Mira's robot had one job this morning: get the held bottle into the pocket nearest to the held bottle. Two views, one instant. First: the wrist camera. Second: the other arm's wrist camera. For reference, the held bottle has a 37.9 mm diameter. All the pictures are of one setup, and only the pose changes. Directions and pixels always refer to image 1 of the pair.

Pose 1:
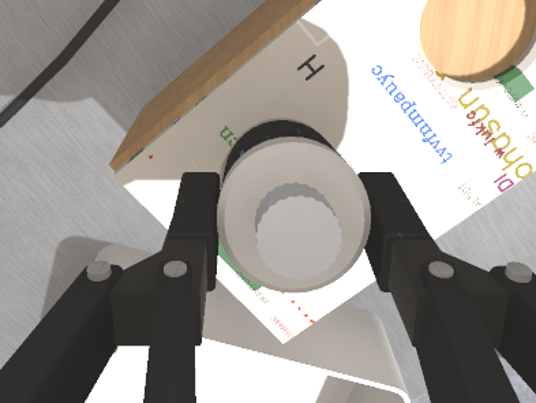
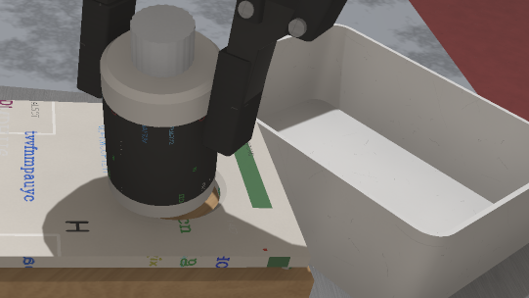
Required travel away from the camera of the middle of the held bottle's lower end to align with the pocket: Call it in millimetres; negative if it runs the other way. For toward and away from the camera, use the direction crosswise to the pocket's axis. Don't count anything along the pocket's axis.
6

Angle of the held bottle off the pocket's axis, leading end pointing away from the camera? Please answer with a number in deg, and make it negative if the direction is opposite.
12

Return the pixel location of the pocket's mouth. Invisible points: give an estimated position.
[279, 182]

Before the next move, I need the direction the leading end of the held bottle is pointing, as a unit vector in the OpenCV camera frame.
[0.03, -0.08, 1.00]

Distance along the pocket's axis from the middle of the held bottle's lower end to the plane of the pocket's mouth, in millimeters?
4 mm

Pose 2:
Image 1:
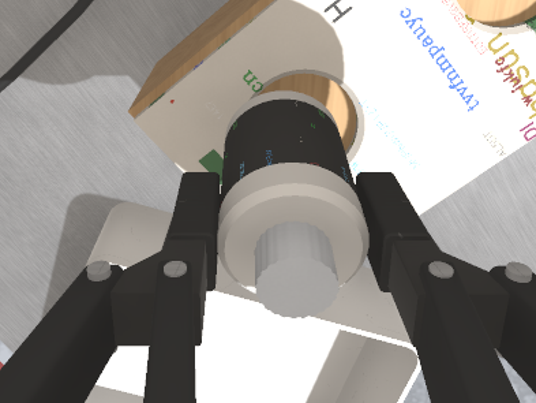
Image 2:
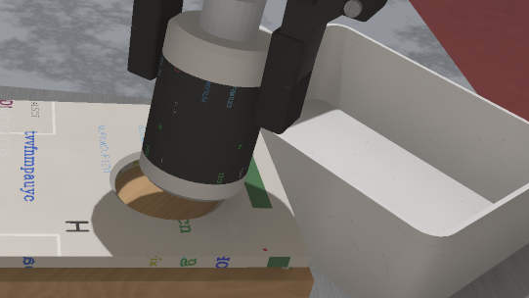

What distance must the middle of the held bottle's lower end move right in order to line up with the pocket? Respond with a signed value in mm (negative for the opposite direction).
8

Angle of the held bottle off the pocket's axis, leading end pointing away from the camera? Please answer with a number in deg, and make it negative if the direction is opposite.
-8

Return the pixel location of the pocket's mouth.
[302, 129]

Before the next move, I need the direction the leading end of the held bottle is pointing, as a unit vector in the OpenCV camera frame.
[0.03, -0.45, 0.89]

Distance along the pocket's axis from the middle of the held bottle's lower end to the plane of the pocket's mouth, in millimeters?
6 mm

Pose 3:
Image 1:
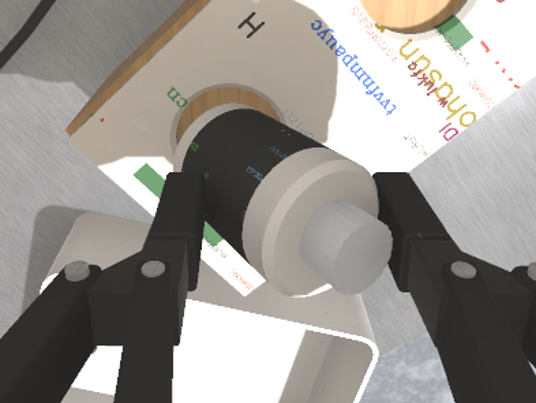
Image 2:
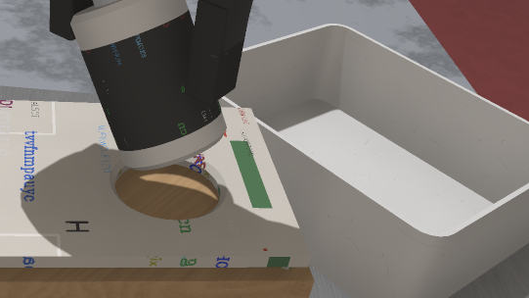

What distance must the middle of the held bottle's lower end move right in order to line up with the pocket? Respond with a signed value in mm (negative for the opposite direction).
2

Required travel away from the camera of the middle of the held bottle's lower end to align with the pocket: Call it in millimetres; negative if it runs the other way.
1

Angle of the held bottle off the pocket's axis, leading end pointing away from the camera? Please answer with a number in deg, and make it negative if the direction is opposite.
3

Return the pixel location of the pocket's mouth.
[229, 140]

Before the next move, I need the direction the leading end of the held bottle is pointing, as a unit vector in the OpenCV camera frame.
[-0.51, -0.27, 0.81]

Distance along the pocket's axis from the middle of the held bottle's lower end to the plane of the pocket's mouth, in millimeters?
16 mm
